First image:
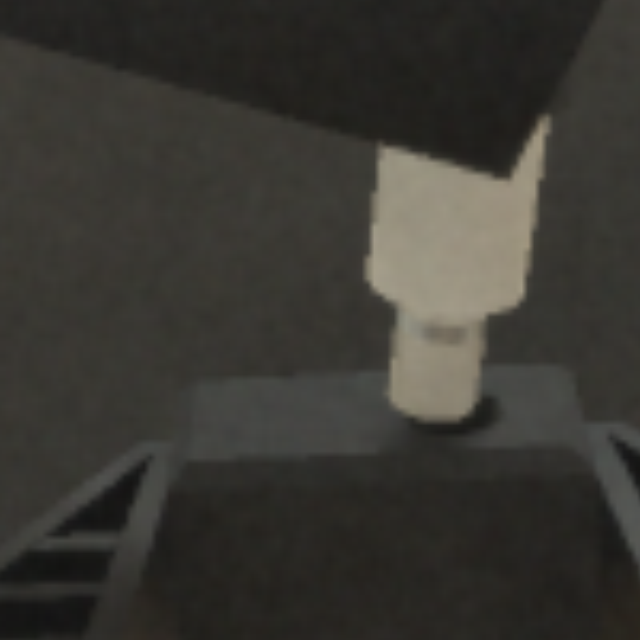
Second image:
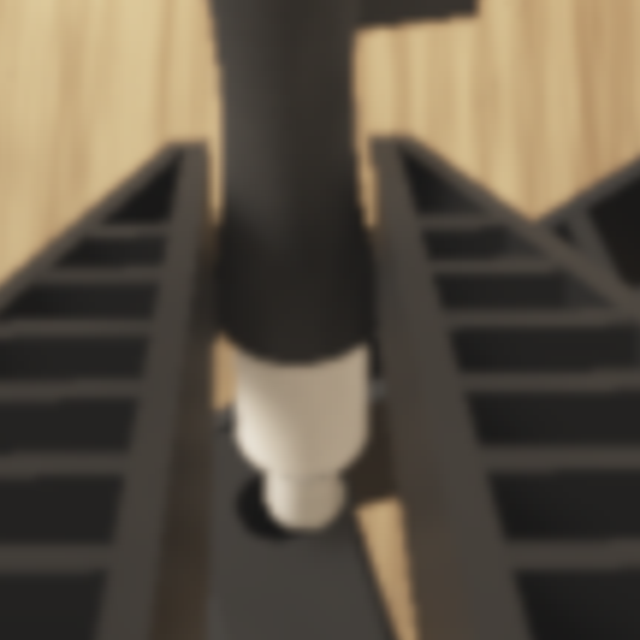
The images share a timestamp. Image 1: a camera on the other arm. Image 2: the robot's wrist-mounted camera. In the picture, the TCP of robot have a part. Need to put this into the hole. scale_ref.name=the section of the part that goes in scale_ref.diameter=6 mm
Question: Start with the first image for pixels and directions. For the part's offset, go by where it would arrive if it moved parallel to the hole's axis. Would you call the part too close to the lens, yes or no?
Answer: Yes

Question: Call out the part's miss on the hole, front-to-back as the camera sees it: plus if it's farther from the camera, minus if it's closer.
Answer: -2.4 mm

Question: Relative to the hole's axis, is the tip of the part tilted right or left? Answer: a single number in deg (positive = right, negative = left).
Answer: -8
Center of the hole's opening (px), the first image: (452, 411)
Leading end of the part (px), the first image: (431, 400)
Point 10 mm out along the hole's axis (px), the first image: (447, 280)
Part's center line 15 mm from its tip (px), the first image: (455, 199)
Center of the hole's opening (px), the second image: (275, 505)
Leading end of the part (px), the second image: (305, 502)
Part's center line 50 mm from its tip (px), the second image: (283, 29)
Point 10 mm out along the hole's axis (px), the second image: (272, 439)
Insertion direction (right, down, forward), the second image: [0.10, 0.75, 0.66]
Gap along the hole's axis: 2.1 mm
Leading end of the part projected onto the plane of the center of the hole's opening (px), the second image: (305, 515)
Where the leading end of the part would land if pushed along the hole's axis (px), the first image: (432, 427)

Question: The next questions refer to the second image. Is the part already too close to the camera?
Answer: Yes

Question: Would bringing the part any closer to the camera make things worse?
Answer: Yes
